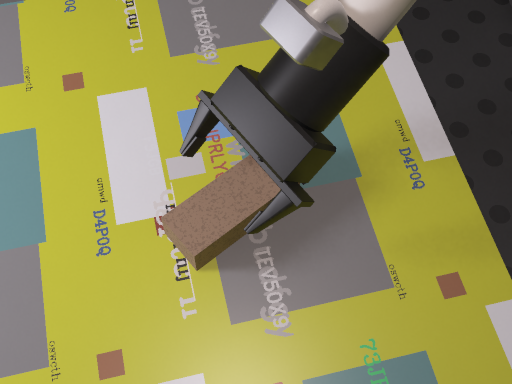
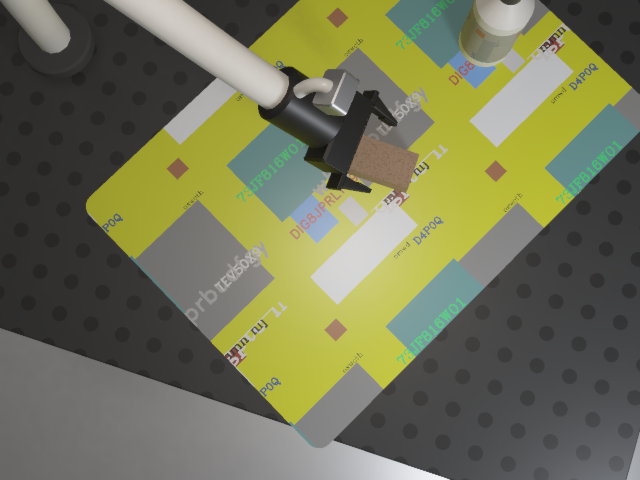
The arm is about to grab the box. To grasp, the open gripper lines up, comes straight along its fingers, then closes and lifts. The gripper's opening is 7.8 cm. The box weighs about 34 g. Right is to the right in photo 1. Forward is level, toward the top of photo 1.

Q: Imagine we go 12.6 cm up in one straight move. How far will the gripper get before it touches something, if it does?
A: All the way
